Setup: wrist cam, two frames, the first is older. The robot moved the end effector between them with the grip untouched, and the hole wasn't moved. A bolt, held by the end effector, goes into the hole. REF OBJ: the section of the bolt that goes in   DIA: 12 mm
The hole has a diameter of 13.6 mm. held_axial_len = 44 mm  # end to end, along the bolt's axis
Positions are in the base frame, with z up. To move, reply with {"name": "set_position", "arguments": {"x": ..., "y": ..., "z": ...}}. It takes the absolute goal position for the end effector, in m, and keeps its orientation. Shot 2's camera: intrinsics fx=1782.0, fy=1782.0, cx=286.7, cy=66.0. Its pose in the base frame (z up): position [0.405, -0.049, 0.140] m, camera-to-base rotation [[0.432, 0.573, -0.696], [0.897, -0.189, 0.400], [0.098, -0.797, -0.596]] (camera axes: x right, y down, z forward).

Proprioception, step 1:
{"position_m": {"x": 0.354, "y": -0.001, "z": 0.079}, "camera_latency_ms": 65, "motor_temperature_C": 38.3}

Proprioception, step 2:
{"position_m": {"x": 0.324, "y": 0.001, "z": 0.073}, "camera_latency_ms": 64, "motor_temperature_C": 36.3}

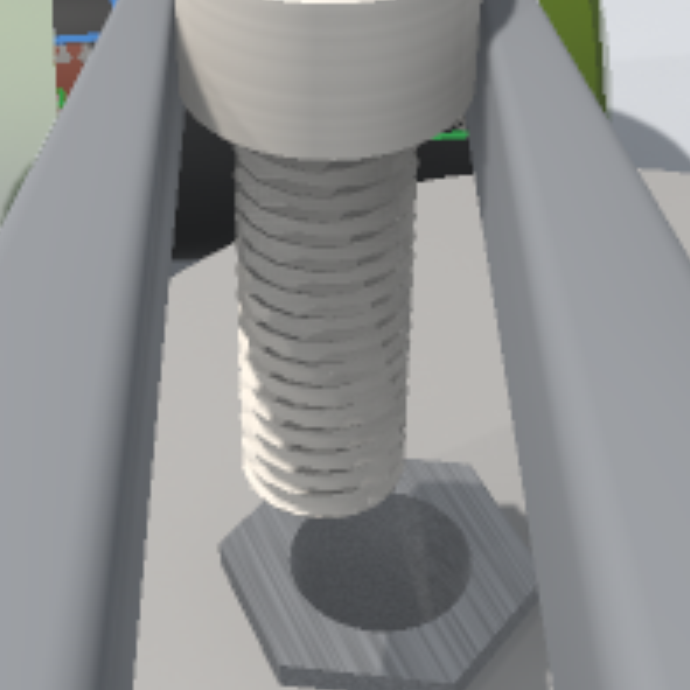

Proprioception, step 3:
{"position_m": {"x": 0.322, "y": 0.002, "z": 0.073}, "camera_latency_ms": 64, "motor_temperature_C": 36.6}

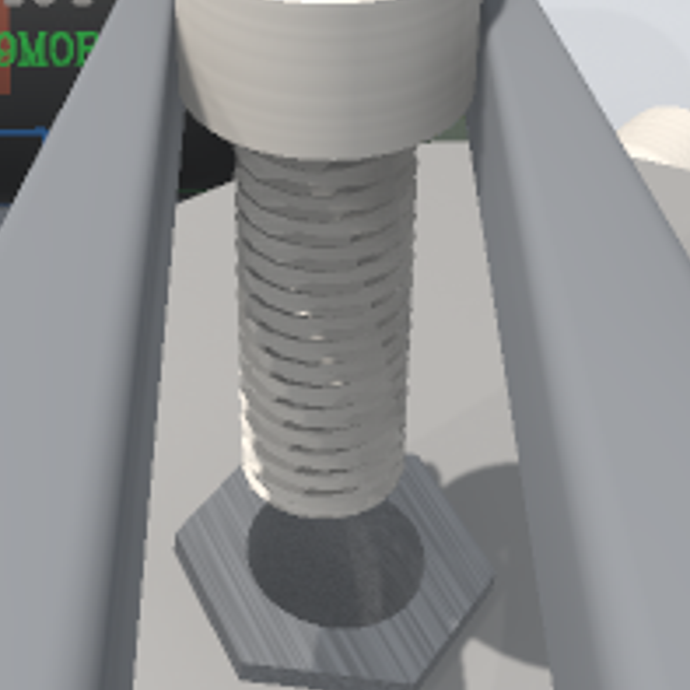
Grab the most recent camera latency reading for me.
64 ms
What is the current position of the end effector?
{"x": 0.322, "y": 0.002, "z": 0.073}
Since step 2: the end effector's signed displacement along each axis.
{"x": -0.002, "y": 0.001, "z": 0.000}
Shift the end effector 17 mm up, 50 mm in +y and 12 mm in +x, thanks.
{"name": "set_position", "arguments": {"x": 0.334, "y": 0.052, "z": 0.090}}
